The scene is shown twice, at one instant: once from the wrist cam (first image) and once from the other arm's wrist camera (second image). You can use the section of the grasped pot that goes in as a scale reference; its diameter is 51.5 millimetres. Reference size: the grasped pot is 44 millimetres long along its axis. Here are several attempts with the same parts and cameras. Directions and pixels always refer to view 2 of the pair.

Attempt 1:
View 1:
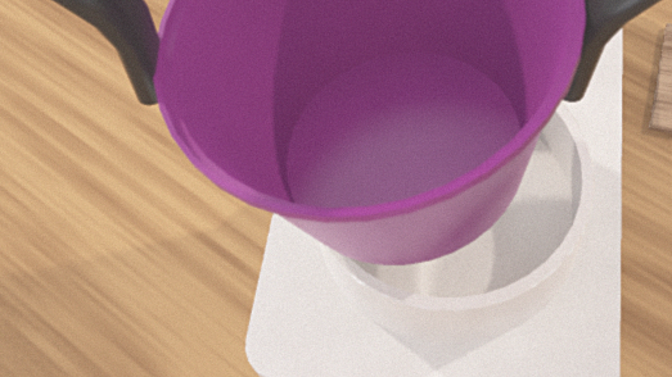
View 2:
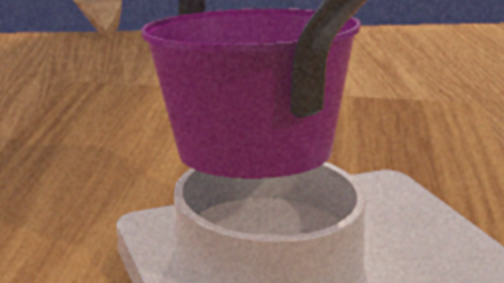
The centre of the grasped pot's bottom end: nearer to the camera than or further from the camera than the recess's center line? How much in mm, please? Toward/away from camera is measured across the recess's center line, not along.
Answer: 8 mm further
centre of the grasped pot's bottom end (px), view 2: (254, 152)
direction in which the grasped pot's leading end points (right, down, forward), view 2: [0.05, 0.99, 0.09]

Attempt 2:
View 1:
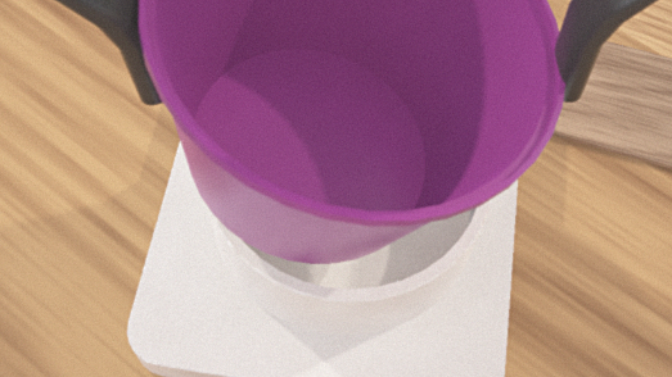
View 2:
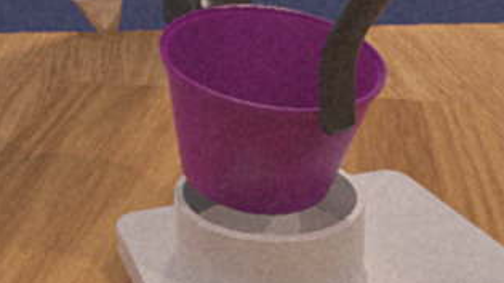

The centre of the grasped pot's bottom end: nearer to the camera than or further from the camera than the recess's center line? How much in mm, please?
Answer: 7 mm further
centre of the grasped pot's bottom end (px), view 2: (255, 166)
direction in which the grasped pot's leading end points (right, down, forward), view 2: [-0.08, 0.93, 0.35]

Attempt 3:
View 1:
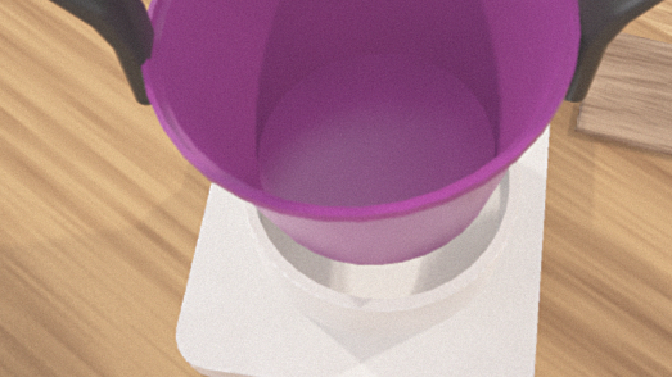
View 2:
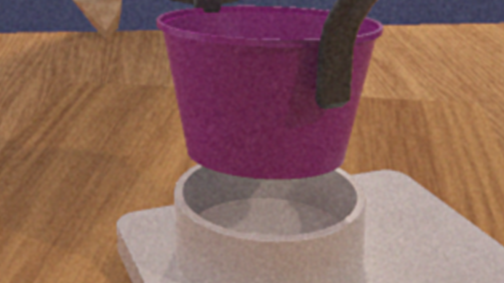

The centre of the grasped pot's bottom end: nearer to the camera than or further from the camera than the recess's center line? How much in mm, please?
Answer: 1 mm further
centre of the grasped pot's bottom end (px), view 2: (264, 152)
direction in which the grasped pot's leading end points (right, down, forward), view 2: [-0.01, 1.00, 0.09]

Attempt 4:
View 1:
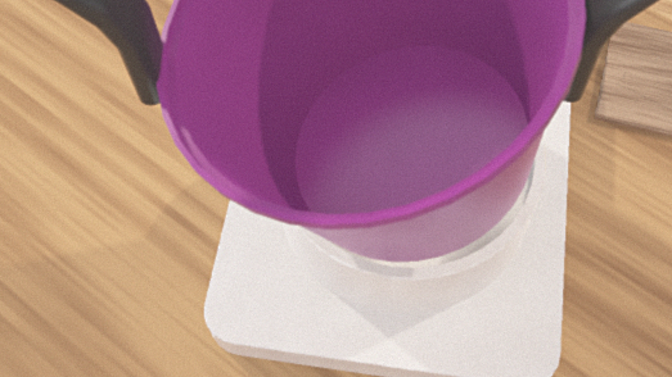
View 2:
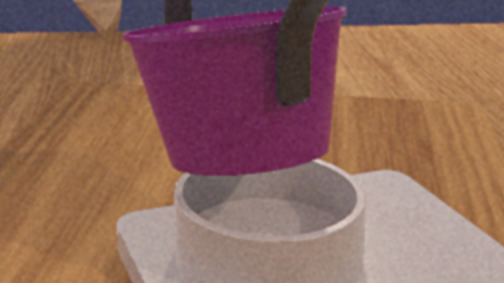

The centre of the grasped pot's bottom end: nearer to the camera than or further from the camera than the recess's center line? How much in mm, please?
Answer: 3 mm nearer
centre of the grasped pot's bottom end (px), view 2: (249, 154)
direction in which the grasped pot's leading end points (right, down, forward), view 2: [0.12, 0.99, -0.02]

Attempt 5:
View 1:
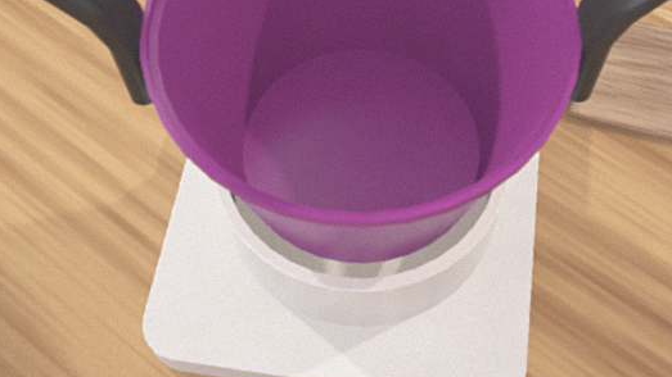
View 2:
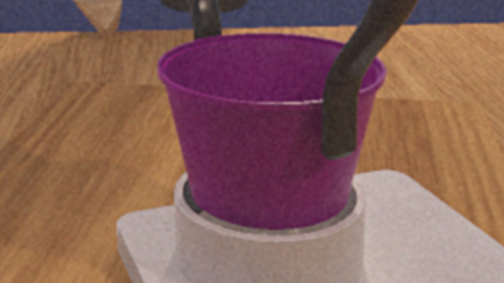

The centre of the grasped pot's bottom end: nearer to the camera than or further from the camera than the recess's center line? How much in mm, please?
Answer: 0 mm
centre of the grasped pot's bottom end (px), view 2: (268, 190)
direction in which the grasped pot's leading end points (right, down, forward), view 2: [0.02, 0.98, 0.19]
